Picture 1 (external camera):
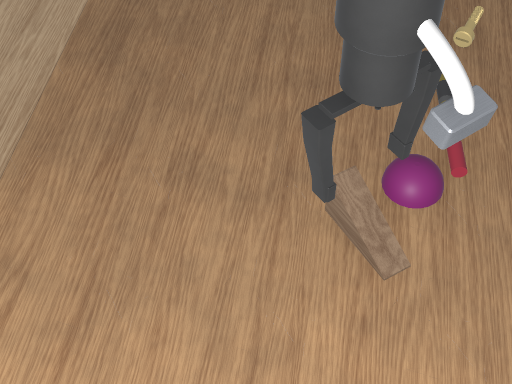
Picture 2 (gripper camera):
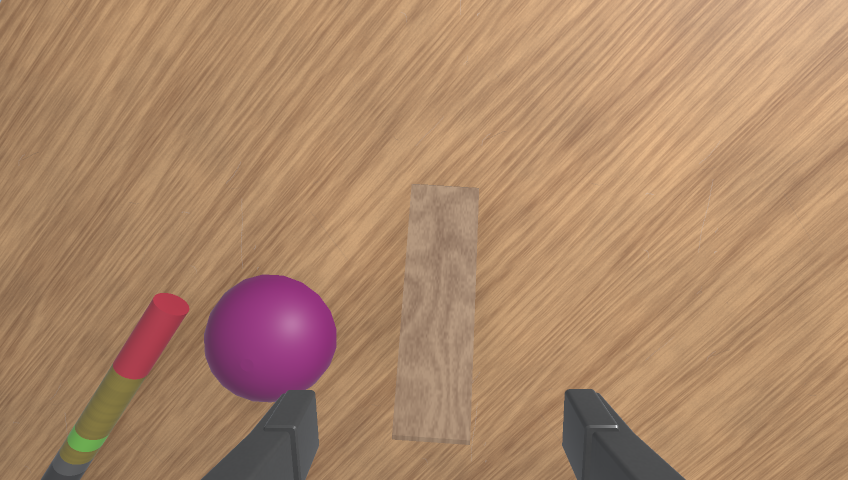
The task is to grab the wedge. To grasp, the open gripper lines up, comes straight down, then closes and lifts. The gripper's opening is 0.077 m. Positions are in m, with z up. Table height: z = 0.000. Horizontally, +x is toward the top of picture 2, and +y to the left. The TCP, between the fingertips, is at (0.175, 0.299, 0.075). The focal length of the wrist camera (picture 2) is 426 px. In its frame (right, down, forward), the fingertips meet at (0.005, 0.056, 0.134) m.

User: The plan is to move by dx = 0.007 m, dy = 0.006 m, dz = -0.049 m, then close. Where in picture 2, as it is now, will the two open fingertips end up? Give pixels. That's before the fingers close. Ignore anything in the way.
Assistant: (334, 334) and (516, 333)

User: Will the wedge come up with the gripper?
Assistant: Yes.

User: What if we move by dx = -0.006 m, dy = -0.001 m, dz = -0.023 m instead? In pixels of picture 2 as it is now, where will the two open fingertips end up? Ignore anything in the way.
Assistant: (338, 396) and (545, 395)

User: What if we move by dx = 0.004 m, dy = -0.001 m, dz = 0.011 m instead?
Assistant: (309, 429) and (578, 429)

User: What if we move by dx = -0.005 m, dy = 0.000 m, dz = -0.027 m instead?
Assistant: (337, 388) and (540, 387)

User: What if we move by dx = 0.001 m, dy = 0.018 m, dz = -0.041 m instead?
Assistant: (301, 356) and (489, 355)

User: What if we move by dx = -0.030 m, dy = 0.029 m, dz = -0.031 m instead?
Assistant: (269, 439) and (461, 440)

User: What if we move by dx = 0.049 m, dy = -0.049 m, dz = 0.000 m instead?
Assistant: (475, 268) and (745, 265)

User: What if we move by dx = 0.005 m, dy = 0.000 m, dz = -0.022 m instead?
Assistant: (333, 370) and (545, 369)

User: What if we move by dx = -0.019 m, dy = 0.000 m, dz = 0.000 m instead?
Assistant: (320, 470) and (559, 471)
